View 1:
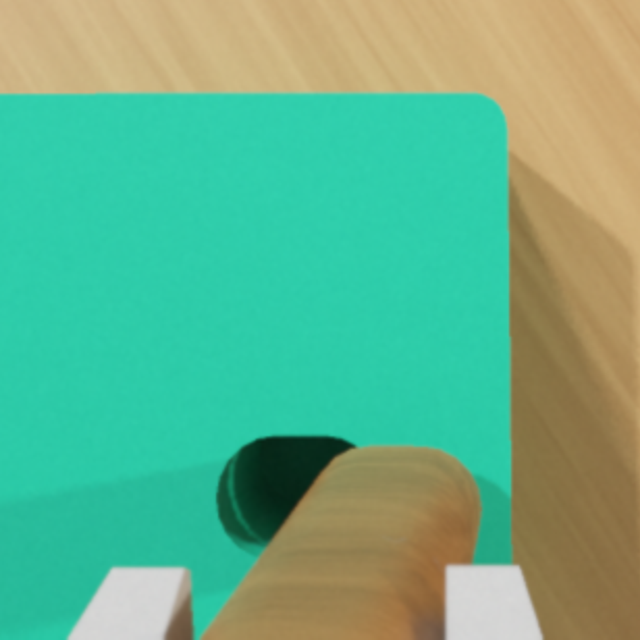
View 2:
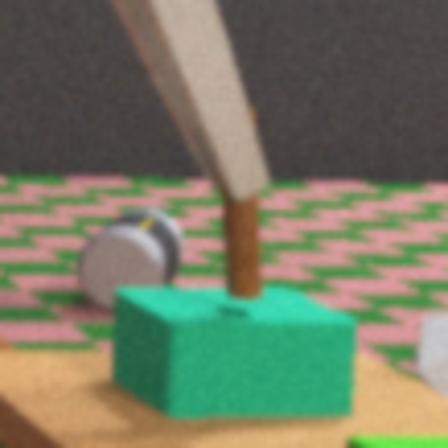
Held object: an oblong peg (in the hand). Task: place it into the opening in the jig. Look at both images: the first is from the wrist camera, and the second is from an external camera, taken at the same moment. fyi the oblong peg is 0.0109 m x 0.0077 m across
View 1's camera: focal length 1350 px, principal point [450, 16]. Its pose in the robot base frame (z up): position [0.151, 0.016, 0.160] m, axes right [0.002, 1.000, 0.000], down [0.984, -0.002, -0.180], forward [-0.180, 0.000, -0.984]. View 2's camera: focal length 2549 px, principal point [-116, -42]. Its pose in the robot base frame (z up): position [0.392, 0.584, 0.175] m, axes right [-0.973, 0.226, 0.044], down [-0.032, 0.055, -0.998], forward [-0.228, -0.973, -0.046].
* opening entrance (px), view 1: [298, 496]
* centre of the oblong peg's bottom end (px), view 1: [396, 508]
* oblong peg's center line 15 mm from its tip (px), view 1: [364, 580]
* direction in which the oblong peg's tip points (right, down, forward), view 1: [0.07, 0.11, 0.99]
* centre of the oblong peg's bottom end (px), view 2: [243, 296]
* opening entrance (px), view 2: [232, 311]
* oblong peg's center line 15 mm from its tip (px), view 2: [241, 234]
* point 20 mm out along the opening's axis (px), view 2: [236, 229]
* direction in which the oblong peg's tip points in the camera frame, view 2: [0.04, 1.00, -0.01]
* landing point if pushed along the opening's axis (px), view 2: [242, 316]
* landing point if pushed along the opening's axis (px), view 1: [399, 495]
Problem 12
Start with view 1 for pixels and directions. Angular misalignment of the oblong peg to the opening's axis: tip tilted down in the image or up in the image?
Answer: up
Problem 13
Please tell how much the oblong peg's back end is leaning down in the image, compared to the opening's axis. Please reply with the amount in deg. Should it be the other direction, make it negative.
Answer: 4
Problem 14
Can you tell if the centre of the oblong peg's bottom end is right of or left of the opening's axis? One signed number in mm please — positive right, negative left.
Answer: 6.8
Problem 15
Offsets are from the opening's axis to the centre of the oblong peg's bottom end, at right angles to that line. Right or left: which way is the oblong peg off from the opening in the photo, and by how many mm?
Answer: Right, 6.8 mm
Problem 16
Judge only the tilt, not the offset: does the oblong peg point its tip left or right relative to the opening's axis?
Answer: right
